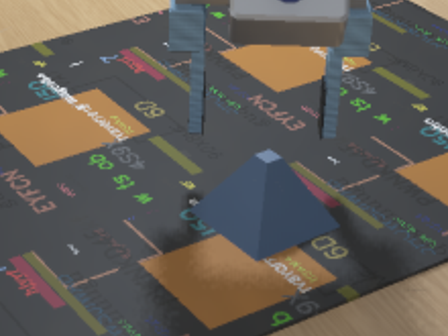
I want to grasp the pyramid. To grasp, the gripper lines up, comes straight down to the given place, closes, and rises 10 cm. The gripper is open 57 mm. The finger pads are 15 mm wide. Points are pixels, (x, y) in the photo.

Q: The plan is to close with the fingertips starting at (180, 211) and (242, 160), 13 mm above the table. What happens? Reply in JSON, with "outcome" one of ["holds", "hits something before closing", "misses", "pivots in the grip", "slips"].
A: {"outcome": "slips"}
